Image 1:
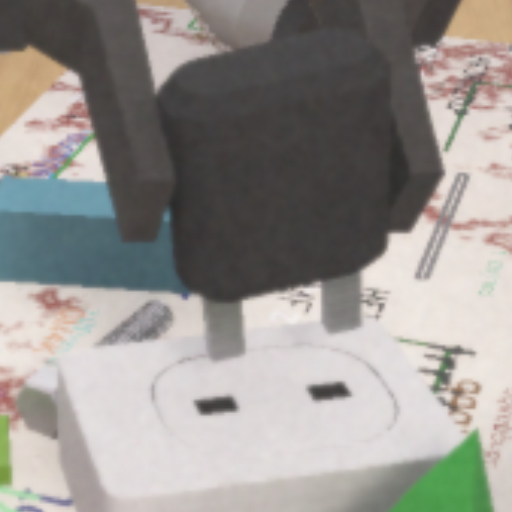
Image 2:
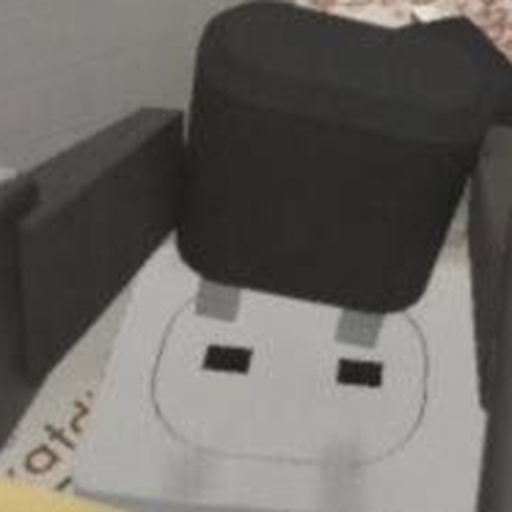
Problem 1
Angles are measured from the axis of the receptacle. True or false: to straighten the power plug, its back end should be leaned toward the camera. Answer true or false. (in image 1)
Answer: false
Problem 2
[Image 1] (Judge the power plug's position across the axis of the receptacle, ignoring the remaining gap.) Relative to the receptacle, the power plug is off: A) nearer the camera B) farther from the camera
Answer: B
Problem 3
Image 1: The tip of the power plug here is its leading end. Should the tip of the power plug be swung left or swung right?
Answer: It should be swung left.
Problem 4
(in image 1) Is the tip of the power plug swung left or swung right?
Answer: It's swung right.
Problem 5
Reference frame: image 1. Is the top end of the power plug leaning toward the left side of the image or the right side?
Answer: Left side
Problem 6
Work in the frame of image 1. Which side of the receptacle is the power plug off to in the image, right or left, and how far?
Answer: Right, 1 mm
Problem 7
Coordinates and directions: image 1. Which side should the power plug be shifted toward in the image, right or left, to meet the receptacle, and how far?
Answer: Left, 1 mm
